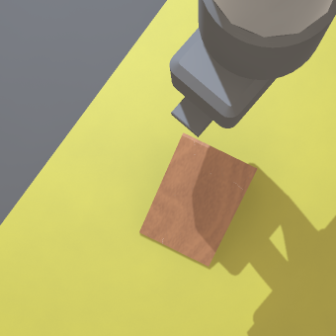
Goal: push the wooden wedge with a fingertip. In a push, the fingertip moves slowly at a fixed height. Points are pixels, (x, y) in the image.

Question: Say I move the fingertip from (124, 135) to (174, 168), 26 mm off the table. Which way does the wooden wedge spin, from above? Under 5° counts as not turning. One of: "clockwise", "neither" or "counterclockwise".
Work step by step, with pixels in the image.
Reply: In the image, it goes mostly right.
The center of mass is at (202, 189).
The push's line passes through the center of mass.
Pushing right, through the center of mass, slides it with almost no turn.
Answer: neither
